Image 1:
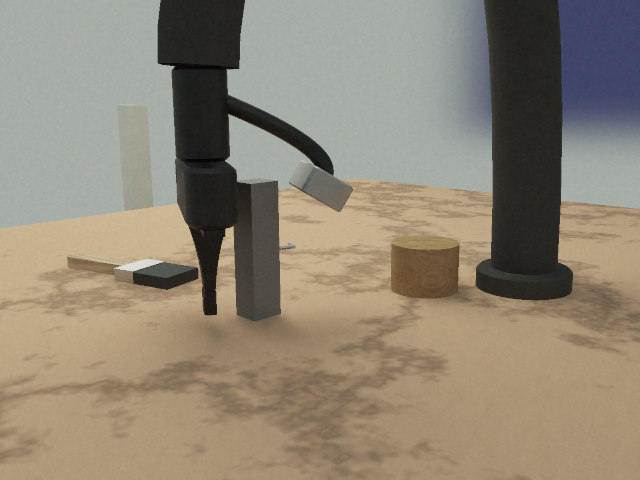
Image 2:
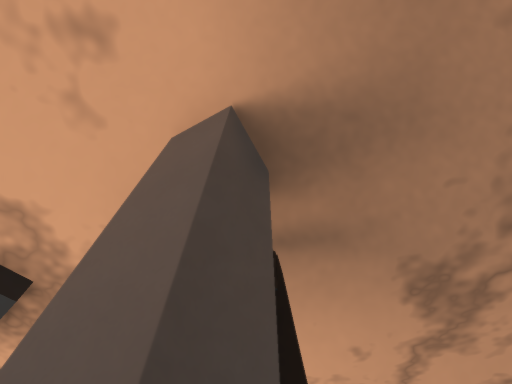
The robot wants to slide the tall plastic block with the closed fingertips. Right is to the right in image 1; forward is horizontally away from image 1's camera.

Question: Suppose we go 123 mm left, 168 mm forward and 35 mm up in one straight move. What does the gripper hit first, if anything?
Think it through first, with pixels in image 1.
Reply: Path of the gripper's tip: (209, 312) to (117, 230)
Height above the table: 10 mm to 45 mm
Nothing is in the way.
Answer: Nothing
